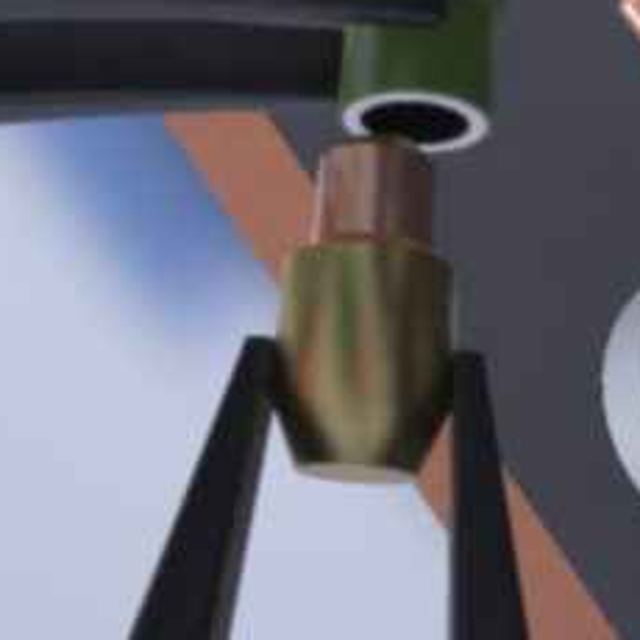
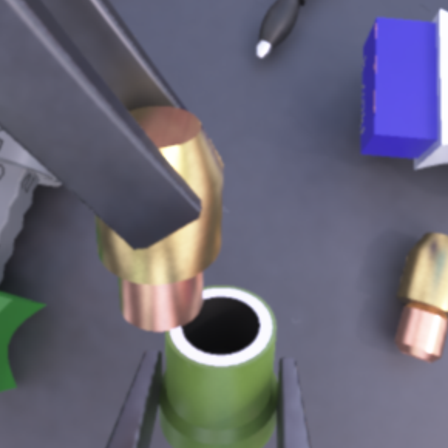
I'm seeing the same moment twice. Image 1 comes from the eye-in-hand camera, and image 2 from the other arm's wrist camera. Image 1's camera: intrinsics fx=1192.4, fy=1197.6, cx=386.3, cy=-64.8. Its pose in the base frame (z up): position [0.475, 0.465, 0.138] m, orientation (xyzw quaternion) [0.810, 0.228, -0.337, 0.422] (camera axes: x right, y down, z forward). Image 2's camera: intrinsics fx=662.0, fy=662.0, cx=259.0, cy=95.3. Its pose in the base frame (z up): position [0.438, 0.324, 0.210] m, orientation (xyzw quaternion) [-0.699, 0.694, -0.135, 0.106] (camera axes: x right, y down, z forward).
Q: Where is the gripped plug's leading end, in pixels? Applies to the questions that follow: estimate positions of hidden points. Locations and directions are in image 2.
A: (161, 309)
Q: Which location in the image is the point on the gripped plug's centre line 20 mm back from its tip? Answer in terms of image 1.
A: (366, 325)
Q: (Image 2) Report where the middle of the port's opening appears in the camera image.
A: (221, 324)
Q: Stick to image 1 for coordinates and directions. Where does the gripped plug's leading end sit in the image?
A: (380, 149)
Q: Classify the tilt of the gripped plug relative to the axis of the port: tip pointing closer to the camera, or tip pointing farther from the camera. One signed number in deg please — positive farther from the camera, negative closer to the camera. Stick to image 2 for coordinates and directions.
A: 0
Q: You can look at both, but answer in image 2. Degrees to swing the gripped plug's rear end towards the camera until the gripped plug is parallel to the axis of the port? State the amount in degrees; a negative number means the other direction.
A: 0
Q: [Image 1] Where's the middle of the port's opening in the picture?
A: (414, 123)
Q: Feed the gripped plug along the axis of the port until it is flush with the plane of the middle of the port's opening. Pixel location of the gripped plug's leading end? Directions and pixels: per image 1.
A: (384, 86)
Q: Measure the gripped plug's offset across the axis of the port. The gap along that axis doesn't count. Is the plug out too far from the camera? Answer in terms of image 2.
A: No
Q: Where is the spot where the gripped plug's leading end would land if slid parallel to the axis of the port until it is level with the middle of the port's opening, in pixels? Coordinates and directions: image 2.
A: (162, 344)
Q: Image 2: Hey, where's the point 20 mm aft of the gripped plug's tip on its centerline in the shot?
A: (159, 210)
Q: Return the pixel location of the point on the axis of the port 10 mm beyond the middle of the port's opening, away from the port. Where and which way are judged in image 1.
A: (410, 199)
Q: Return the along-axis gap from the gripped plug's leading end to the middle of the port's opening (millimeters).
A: 8.0
